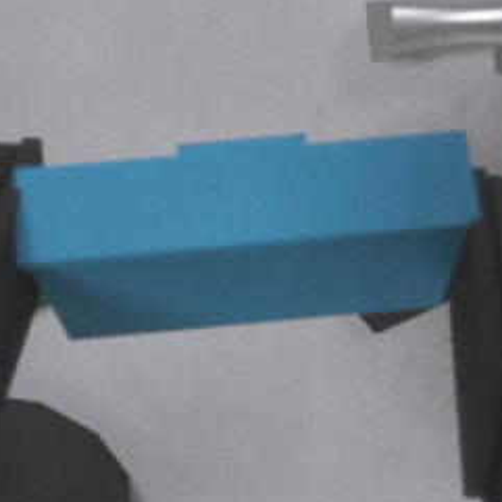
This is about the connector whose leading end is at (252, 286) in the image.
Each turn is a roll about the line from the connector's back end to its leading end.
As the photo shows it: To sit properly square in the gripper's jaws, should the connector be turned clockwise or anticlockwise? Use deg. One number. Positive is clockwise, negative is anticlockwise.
+10

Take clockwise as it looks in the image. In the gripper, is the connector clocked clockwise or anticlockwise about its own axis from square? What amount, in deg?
Anticlockwise, 10 degrees

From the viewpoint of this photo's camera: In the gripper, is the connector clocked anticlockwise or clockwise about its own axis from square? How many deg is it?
Anticlockwise, 10 degrees
